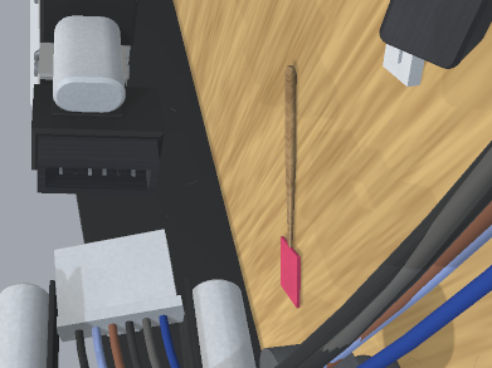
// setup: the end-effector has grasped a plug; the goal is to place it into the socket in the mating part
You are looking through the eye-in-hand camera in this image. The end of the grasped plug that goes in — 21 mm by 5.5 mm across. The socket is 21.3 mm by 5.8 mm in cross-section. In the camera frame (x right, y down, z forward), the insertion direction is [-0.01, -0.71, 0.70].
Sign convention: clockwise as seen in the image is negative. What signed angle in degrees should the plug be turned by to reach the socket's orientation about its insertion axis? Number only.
-15
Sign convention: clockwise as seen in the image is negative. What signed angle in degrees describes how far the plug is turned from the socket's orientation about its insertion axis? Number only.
15
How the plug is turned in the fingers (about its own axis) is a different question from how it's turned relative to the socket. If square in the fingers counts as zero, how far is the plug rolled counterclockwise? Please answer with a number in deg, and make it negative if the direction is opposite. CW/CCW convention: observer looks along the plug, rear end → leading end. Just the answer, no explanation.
11
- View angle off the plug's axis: 56°
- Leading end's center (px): (111, 246)
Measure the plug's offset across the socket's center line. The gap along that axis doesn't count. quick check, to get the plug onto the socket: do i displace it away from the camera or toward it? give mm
toward the camera, 2 mm
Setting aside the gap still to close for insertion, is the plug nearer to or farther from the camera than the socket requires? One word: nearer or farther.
farther
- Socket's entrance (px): (97, 179)
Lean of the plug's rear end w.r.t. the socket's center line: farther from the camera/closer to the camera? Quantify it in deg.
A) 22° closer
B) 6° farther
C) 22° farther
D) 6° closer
B
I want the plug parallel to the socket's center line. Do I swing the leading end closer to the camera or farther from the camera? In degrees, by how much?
Farther, 6°
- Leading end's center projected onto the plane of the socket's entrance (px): (108, 185)
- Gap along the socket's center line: 16 mm
